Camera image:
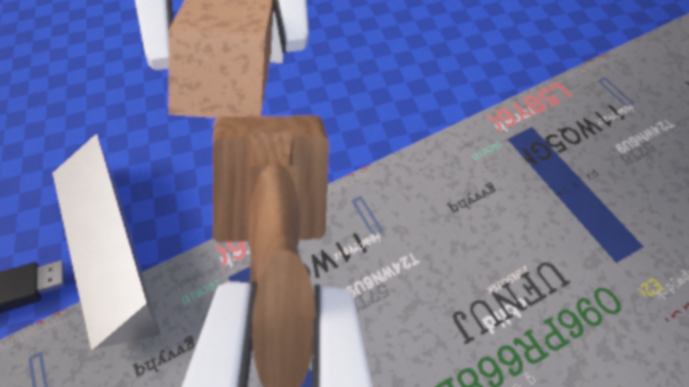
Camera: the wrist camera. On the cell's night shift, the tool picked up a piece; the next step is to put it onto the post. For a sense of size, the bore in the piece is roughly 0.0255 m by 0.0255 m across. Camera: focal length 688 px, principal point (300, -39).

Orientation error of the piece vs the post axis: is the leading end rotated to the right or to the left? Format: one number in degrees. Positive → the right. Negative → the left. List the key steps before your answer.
Leading end at (267, 165)
50 mm back along its center line: (280, 293)
If it were straight, that would be at (249, 312)
The difference has a component of 26.5 px to the right
At about 4.96 px/mm, that's 26.5 / 4.96 = 5.3 mm
Its rear end leans asin(5.3 / 50) = 6° that way, so its leading end points to the left
Answer: -6

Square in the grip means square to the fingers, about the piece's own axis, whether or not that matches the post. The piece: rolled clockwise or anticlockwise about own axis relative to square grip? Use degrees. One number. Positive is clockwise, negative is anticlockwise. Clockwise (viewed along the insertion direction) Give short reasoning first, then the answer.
Across its leading end, its midline runs from (213, 166) to (321, 164)
Square in the fingers, that would run from (213, 166) to (321, 164)
So it's rolled about 0°
Answer: 0

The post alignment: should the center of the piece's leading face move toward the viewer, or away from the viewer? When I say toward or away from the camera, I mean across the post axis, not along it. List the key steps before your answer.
Leading end at (267, 165), post at (215, 76)
Gap along the axis ≈ 3.1 mm
Pushed straight on, it lands at (268, 158)
Its miss has a component of 70.0 px away from the viewer
Scale that way ≈ 3.25 px/mm
Offset = 70.0 / 3.25 = 21.5 mm
Answer: Toward

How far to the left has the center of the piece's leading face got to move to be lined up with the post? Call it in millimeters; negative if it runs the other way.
18.6

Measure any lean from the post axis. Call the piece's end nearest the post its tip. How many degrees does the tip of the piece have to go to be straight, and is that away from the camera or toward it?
6°, toward the camera

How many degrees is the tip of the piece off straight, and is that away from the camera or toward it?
6°, away from the camera

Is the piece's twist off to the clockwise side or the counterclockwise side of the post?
counterclockwise

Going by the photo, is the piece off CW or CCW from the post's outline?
It's off 2° CCW.

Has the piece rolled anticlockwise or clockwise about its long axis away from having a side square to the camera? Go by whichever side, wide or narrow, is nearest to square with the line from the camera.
Clockwise
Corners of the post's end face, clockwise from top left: (168, 29), (264, 36), (260, 121), (168, 114)
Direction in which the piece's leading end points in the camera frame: [-0.10, -0.23, 0.97]
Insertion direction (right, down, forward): [0.03, -0.31, 0.95]
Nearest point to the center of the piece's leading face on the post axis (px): (213, 82)
